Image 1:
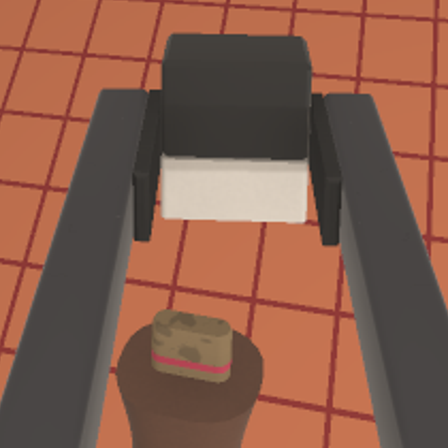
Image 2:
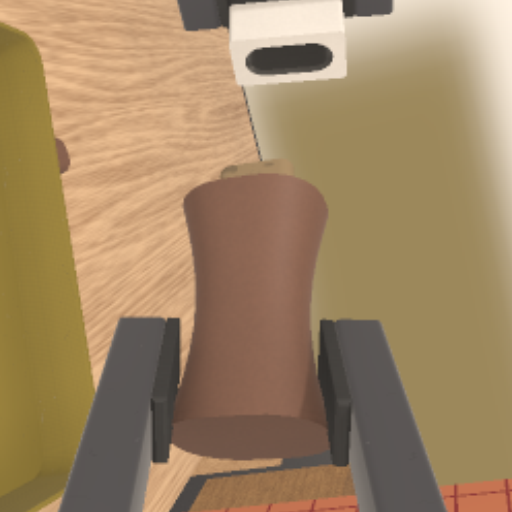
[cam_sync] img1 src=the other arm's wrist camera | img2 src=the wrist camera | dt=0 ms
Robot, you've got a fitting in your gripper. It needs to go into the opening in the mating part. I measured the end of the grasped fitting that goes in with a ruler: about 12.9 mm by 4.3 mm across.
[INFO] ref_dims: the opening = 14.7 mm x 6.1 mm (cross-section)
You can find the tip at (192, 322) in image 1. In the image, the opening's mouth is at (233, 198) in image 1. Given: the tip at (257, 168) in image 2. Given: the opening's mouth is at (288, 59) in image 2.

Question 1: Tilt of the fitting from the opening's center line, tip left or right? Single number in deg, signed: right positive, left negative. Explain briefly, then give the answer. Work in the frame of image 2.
Tip at (257, 168)
30 mm back along its center line: (252, 334)
If it were straight, that would be at (257, 331)
The difference has a component of 5.1 px left
At about 6.69 px/mm, that's 5.1 / 6.69 = 0.8 mm
Its rear end leans asin(0.8 / 30) = 2° that way, so its tip points right
So: +2
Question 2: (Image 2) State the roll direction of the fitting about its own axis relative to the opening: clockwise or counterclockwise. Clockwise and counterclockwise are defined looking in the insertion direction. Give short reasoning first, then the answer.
Across its tip, its midline runs from (223, 173) to (291, 163)
Matched to the opening, that would run from (221, 170) to (292, 167)
So it's rolled about 10° counterclockwise
So: Counterclockwise
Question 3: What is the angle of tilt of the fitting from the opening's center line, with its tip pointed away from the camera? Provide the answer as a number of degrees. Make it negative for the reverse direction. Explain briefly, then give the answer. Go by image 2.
Tip at (257, 168)
30 mm back along its center line: (252, 334)
If it were straight, that would be at (257, 331)
The difference has a component of 2.7 px away from the camera
At about 2.84 px/mm, that's 2.7 / 2.84 = 1.0 mm
Its rear end leans asin(1.0 / 30) = 2° that way, so its tip points towards the camera
So: -2
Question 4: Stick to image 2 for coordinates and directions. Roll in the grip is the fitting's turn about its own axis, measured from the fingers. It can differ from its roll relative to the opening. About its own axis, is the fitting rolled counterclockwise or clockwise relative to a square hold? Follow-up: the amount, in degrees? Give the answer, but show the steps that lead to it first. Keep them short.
Across its tip, its midline runs from (223, 173) to (291, 163)
Square in the fingers, that would run from (221, 167) to (292, 169)
So it's rolled about 18° counterclockwise
So: 18° counterclockwise
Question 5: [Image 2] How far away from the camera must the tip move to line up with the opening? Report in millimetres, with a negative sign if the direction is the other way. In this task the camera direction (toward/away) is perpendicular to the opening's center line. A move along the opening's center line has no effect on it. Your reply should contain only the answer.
-2.2
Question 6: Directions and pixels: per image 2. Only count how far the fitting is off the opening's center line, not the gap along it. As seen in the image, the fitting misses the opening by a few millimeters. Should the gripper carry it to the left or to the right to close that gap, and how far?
To the right, 6.0 mm
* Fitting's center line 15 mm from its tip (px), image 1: (189, 401)
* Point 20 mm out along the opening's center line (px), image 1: (231, 314)
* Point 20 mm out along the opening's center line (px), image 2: (291, 146)
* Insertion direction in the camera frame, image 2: [0.01, -0.81, 0.59]
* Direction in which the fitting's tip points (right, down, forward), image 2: [0.03, -0.83, 0.56]
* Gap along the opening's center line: 23.0 mm
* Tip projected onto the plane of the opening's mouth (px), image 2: (256, 68)
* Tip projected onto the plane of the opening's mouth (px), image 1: (193, 191)
